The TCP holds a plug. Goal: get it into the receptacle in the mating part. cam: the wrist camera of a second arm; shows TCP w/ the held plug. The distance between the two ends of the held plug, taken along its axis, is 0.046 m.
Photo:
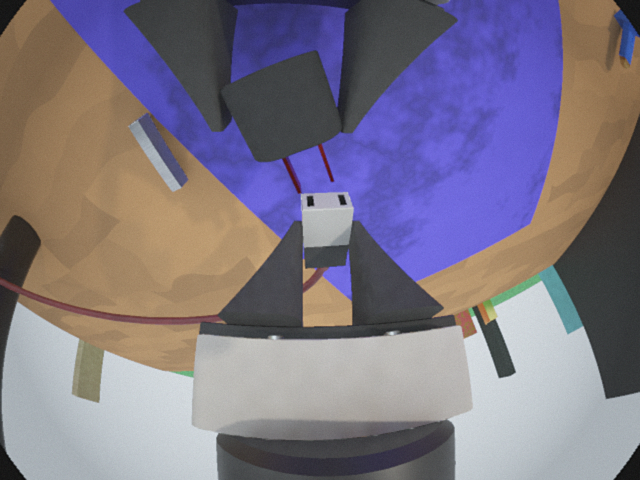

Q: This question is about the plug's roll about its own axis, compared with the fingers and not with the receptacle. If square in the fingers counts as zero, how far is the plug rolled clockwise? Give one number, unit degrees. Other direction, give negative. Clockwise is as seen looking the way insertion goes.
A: -1.7
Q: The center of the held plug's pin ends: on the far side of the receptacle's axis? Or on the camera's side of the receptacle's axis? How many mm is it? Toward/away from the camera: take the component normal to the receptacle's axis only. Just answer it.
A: 0 mm
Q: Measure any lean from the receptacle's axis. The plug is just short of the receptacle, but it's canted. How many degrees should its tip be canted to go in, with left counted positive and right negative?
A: +18.8°
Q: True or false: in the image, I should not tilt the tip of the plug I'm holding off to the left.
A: False
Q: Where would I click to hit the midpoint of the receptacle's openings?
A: (326, 200)
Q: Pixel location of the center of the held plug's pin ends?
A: (315, 184)
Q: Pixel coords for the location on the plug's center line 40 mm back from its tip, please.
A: (273, 83)
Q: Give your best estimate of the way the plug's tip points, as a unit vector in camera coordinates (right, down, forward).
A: [0.31, 0.67, 0.68]
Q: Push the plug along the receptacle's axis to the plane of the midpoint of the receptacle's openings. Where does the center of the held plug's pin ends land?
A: (315, 200)
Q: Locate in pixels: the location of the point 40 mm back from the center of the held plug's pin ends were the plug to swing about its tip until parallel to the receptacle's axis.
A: (316, 75)
